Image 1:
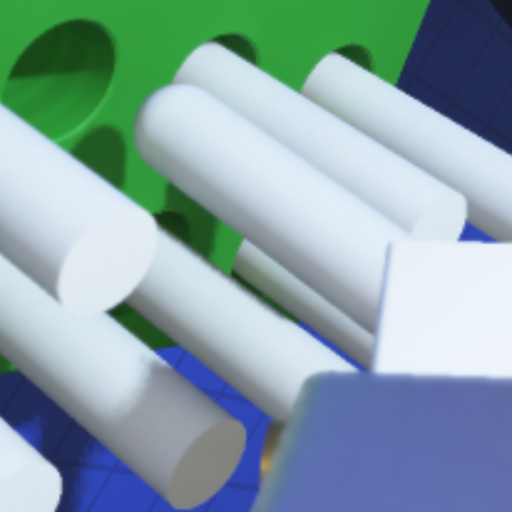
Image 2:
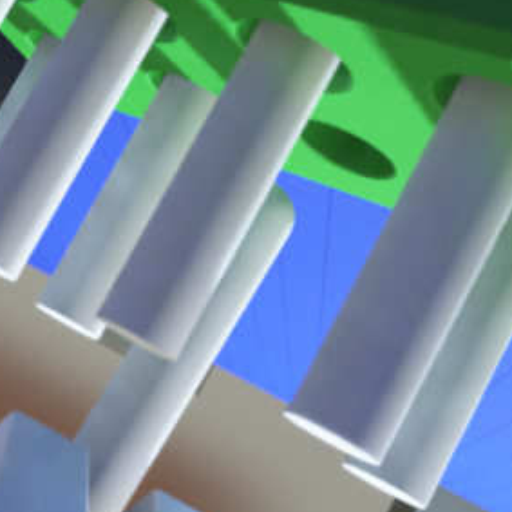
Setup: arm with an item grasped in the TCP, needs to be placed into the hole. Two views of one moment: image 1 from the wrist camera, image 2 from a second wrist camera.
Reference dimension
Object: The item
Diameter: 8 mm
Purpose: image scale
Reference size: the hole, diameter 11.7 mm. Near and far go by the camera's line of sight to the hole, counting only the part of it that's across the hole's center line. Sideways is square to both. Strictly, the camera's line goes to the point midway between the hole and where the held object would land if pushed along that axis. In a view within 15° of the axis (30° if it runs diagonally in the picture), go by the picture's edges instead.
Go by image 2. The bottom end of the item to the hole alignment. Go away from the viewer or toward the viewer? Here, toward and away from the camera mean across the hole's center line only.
toward
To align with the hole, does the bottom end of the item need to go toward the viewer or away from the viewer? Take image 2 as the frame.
toward
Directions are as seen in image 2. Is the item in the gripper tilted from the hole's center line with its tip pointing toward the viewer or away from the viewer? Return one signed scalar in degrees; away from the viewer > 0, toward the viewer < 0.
1.5
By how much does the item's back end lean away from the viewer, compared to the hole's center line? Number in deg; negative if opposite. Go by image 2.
-1.5
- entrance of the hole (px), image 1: (62, 82)
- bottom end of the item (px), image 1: (150, 108)
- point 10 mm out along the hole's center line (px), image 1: (135, 133)
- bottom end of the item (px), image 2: (274, 184)
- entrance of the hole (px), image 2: (341, 149)
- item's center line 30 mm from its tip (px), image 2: (129, 422)
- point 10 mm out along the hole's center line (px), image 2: (297, 231)
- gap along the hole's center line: 6.0 mm
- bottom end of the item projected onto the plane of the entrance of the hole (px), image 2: (300, 137)
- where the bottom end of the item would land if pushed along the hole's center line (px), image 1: (108, 79)
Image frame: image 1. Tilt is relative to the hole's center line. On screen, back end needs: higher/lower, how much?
Higher, 1.6°
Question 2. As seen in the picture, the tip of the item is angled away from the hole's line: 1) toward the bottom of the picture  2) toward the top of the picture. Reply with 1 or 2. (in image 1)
2
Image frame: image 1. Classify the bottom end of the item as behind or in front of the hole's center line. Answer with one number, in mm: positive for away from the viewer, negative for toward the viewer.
4.5
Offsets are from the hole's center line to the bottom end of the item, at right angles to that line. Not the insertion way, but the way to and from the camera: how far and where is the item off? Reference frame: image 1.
4.5 mm too far from the camera
